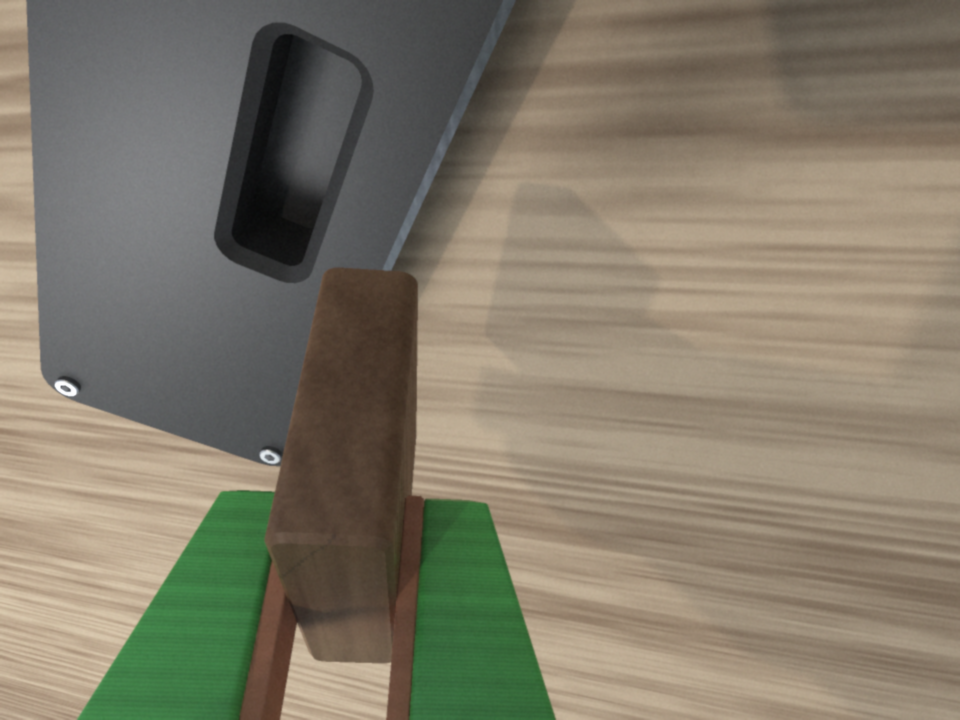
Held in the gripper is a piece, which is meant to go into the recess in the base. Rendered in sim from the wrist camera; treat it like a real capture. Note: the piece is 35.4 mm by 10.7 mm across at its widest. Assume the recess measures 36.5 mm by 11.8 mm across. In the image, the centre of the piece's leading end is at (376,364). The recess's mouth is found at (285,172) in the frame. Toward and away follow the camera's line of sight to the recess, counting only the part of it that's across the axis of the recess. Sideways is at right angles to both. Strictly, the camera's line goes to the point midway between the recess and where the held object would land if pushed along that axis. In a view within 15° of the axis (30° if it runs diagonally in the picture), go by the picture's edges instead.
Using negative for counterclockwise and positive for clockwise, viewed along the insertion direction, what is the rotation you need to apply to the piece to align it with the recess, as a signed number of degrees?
+20°
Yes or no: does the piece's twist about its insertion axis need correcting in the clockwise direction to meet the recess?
Yes
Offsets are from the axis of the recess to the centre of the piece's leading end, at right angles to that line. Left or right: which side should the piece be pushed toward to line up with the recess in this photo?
left
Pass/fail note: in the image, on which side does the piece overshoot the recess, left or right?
Right
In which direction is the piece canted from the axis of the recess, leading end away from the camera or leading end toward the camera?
Toward
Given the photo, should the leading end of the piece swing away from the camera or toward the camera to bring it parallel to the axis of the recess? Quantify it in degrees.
Away, 3°
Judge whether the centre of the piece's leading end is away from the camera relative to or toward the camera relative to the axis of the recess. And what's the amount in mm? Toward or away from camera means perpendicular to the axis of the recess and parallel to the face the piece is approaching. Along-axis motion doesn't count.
Away, 5.0 mm
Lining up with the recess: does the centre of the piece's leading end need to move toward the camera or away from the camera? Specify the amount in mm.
Toward, 5.0 mm
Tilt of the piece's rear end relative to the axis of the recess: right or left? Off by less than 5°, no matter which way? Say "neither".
Right
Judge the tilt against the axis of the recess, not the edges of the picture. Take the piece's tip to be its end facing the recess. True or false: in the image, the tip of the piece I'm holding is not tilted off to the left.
False
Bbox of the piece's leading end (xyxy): [328, 266, 412, 436]
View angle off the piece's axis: 52°
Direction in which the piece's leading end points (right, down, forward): [0.01, -0.78, 0.63]
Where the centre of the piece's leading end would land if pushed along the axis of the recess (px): (408,259)
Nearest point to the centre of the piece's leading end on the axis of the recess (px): (225,271)
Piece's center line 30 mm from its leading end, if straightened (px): (312,577)
